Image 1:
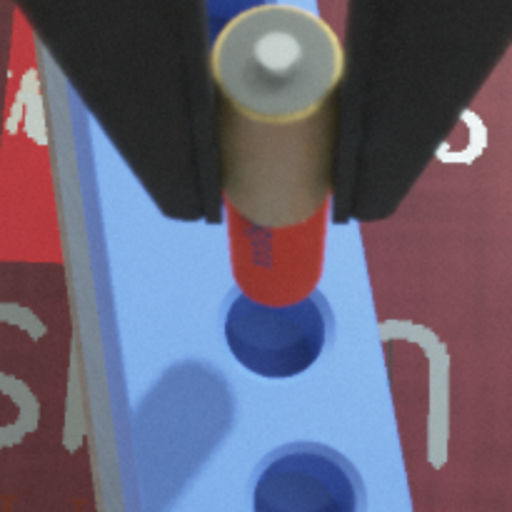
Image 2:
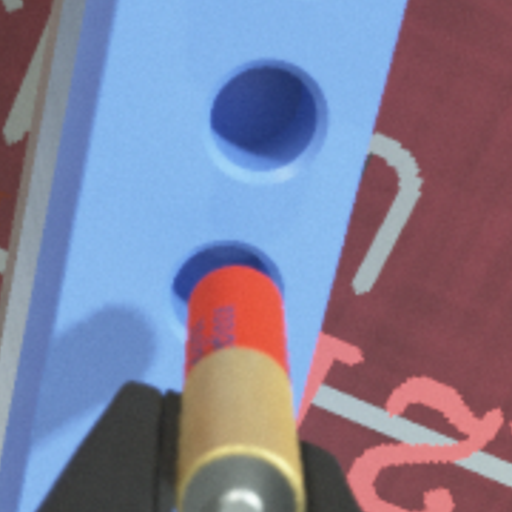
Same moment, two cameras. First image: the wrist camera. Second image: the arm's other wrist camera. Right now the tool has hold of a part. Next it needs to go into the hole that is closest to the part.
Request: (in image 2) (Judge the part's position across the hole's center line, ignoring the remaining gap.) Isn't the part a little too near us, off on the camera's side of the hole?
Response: Yes
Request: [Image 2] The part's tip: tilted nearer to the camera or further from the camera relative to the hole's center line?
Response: Further
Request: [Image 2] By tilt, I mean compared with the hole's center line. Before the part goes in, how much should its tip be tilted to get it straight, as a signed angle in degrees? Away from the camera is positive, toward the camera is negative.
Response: -5°
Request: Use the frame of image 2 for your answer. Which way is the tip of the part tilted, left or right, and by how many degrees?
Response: Right, 6 degrees
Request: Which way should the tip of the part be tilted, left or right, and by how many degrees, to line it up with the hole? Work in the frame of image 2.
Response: Left, 6 degrees
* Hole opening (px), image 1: (276, 327)
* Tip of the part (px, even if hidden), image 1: (277, 263)
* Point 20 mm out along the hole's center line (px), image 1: (301, 265)
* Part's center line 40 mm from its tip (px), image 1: (277, 85)
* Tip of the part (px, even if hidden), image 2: (235, 310)
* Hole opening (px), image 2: (223, 298)
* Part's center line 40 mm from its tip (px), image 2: (238, 484)
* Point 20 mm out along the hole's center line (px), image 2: (247, 373)
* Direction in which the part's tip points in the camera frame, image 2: [0.00, -0.34, 0.94]
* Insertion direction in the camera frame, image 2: [-0.13, -0.38, 0.92]
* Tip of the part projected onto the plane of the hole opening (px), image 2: (221, 269)
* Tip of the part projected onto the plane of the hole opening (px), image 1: (263, 300)
